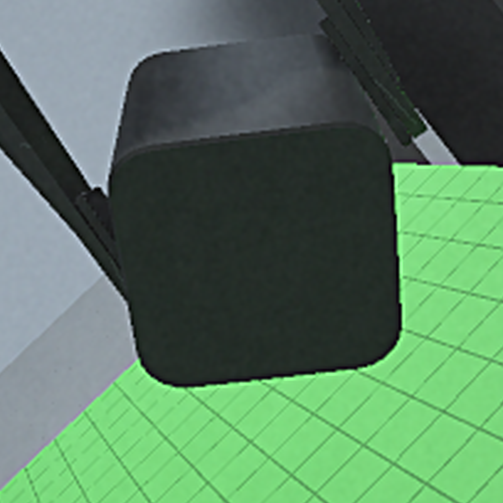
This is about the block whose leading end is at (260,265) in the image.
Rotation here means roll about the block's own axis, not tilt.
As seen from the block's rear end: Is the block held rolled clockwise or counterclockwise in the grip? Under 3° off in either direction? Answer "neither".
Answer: counterclockwise
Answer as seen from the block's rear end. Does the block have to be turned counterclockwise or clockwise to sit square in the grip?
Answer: clockwise
